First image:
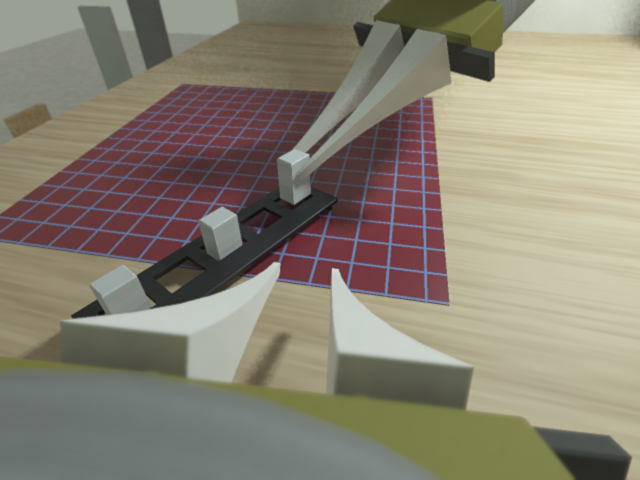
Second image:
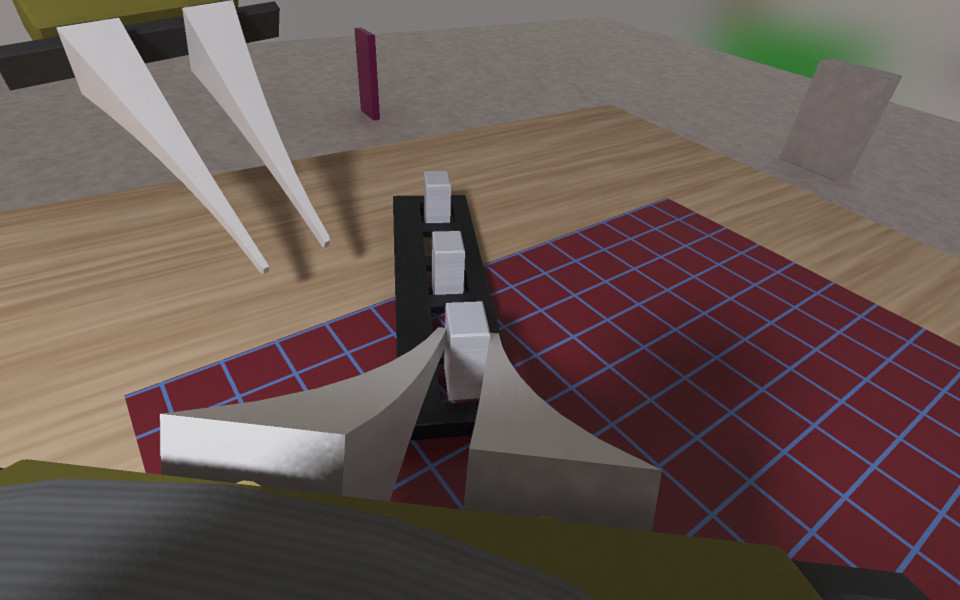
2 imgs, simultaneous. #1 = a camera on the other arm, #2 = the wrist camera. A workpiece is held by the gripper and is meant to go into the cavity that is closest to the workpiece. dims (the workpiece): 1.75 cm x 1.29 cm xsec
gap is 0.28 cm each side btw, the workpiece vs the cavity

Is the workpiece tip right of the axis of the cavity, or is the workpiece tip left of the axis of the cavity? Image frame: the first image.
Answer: Right
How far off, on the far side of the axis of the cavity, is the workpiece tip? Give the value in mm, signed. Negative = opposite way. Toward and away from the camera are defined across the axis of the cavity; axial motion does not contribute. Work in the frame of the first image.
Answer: 1.7
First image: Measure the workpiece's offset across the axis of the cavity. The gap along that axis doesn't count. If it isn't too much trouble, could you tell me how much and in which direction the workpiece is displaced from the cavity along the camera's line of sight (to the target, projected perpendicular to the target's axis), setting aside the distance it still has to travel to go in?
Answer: 1.7 mm away from the camera
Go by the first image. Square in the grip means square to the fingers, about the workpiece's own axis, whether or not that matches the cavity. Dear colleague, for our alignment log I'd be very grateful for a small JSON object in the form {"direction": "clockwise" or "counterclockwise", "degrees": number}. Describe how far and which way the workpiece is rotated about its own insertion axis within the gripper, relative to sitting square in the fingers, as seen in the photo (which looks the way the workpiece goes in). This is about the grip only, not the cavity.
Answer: {"direction": "counterclockwise", "degrees": 13}
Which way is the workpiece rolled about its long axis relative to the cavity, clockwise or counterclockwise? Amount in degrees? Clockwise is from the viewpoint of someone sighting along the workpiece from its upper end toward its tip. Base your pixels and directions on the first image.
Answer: 0°
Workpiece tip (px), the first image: [295, 196]
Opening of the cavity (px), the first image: [293, 198]
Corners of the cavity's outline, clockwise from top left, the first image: [272, 201], [294, 187], [314, 195], [292, 210]
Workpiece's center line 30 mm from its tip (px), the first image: [293, 158]
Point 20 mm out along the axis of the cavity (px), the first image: [291, 173]
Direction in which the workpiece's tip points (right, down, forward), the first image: [0.02, 0.76, 0.65]
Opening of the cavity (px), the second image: [462, 378]
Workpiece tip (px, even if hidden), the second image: [463, 382]
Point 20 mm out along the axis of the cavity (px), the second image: [464, 338]
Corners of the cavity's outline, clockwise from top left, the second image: [435, 358], [482, 355], [491, 400], [440, 403]
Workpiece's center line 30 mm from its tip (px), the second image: [467, 320]
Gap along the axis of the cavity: 0.2 mm
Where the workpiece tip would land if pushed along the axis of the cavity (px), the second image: [463, 382]
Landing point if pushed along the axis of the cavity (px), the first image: [295, 196]
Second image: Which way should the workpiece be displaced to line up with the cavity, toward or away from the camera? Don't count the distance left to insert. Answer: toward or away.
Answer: away
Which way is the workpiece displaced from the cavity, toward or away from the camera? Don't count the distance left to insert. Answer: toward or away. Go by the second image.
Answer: toward
